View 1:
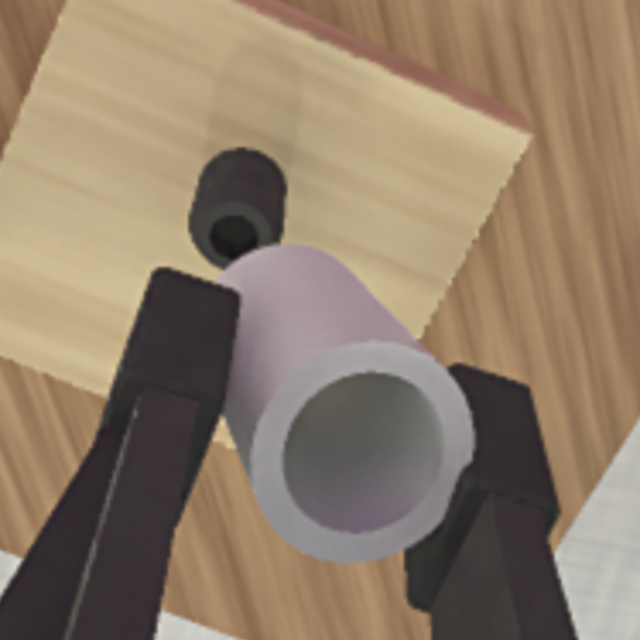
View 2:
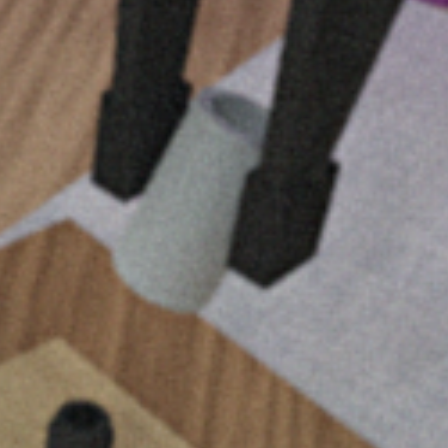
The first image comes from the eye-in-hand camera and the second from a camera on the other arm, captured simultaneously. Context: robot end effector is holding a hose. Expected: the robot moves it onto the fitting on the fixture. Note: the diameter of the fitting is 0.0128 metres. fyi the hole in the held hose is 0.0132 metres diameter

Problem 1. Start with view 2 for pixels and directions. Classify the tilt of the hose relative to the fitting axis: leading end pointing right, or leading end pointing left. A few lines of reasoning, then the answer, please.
Leading end at [160, 277]
30 mm back along its center line: [247, 125]
If it were straight, that would be at [193, 119]
The difference has a component of 55.8 px right
At about 6.6 px/mm, that's 55.8 / 6.6 = 8.5 mm
Its back end leans asin(8.5 / 30) = 16° that way, so its leading end points left
Answer: left

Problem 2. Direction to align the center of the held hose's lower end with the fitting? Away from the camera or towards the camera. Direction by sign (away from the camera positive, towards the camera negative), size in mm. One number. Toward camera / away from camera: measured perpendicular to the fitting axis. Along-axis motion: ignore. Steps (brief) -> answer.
View 2: leading end at [160, 277], fitting at [83, 417]
View 1: leading end at [283, 329], fitting at [233, 237]
Let g be the gap along the axis, d the offset away from view 2's camera, and s the offset to the right in view 2
s ≈ 8.7 mm
In view 2 it looks 25.0 mm out along the axis: 0.73 g + 0.69 d - 0.02 s = 25.0
In view 1 it looks 8.4 mm out along the axis: 0.43 g - 0.81 d - 0.39 s = 8.4
Solving: g = 32.1 mm, d = 2.5 mm
Answer: -2.5

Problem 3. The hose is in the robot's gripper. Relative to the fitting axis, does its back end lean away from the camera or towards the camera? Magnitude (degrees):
7° away

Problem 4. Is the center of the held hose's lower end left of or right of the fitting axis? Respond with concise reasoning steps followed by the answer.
Leading end at [160, 277], fitting at [83, 417]
Gap along the axis ≈ 32.2 mm
Pushed straight on, it lands at [132, 416]
Its miss has a component of 47.9 px right
Scale that way ≈ 5.48 px/mm
Offset = 47.9 / 5.48 = 8.7 mm
Answer: right
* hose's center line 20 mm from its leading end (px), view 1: [330, 401]
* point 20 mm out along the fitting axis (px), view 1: [220, 312]
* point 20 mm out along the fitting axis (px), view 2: [97, 333]
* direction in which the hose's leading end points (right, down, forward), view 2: [-0.38, 0.73, 0.57]
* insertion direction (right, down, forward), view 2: [-0.09, 0.74, 0.67]
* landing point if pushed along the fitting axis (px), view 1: [293, 203]

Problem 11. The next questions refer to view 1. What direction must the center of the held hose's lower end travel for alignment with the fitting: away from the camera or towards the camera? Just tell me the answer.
away

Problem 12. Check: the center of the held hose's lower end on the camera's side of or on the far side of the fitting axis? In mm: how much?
5.8 mm to the camera's side

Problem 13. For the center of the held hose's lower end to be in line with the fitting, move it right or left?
left
